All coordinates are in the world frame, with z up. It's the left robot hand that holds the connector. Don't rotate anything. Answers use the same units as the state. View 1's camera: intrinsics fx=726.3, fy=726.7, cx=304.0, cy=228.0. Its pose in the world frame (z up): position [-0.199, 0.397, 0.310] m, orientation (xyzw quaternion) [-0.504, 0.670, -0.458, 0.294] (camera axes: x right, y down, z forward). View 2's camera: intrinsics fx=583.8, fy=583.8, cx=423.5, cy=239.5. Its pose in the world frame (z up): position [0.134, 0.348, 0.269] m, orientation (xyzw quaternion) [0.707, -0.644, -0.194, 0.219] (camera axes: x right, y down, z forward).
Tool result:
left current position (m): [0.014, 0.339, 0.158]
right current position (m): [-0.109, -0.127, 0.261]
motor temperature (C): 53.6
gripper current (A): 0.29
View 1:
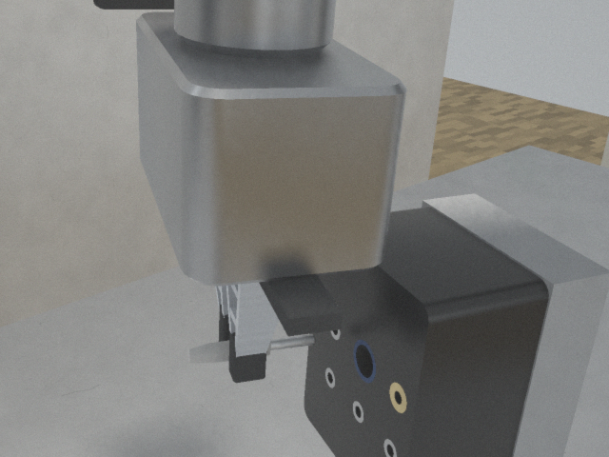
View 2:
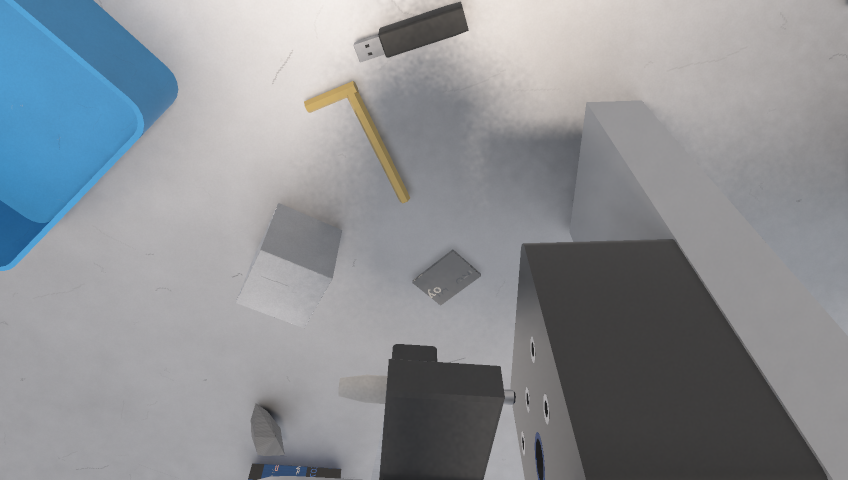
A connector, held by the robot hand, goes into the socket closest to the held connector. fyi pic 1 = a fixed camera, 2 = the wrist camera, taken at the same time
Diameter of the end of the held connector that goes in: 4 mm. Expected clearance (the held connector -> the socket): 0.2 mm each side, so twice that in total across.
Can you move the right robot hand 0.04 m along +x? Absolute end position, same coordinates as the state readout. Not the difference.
[-0.069, -0.127, 0.261]

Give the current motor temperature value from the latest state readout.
53.6 C
